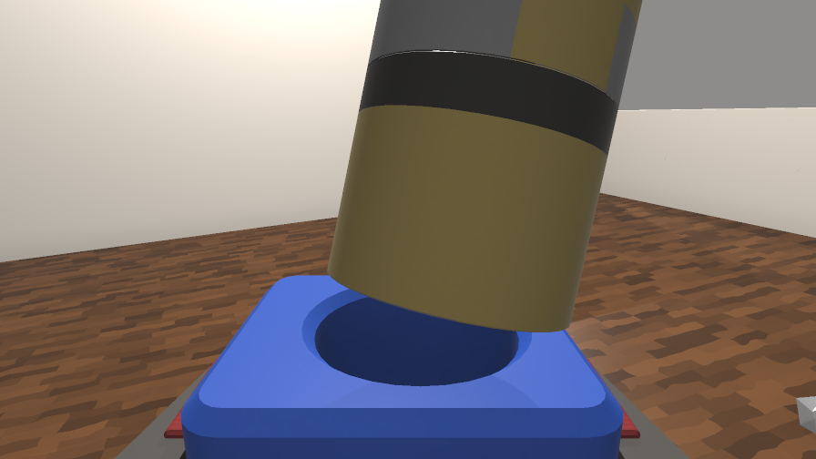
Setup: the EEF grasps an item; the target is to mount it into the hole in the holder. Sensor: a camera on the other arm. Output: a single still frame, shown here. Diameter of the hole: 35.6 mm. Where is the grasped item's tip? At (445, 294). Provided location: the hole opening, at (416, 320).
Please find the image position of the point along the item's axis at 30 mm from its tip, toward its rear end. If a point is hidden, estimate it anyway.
(490, 78)

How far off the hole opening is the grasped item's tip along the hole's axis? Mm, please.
11.5 mm

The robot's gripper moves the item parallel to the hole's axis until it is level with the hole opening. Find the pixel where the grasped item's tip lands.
(443, 368)

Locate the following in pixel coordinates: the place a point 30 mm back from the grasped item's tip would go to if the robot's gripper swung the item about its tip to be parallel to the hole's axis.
(451, 64)

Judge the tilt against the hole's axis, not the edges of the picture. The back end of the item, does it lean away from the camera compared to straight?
Yes

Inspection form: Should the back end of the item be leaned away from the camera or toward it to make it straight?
The back end should be leaned 13° toward the camera.

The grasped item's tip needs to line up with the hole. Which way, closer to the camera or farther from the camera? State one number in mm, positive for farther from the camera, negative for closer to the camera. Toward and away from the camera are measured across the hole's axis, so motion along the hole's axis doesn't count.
15.2

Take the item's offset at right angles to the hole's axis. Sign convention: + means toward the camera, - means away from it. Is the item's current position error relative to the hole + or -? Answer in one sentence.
The error is +.
